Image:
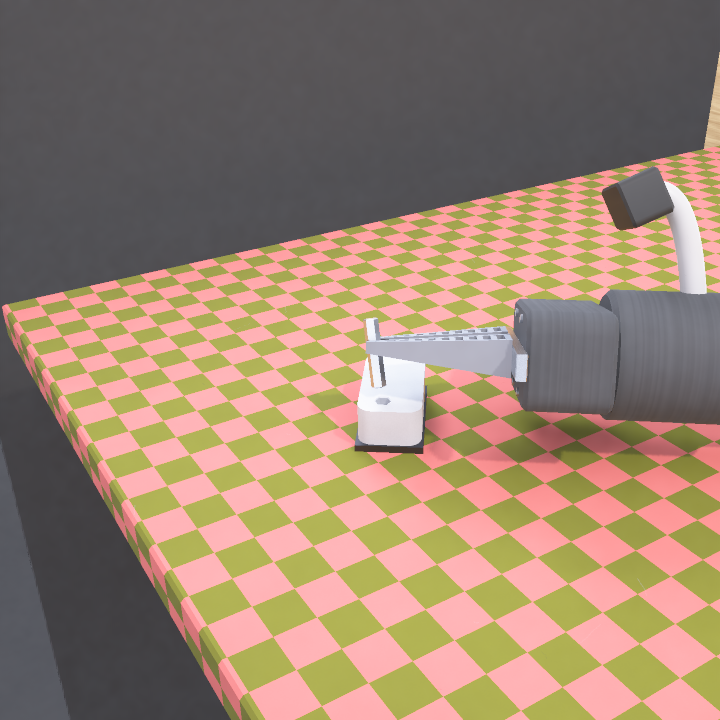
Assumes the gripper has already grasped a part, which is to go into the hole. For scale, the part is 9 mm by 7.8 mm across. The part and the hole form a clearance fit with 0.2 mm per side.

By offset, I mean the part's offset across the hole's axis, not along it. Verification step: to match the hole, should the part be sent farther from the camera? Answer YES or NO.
NO

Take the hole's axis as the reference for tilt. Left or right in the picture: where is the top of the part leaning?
Left

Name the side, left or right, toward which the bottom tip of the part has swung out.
right

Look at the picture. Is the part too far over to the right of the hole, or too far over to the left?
left

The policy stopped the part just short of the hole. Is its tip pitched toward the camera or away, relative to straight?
Its tip is pitched toward the camera.
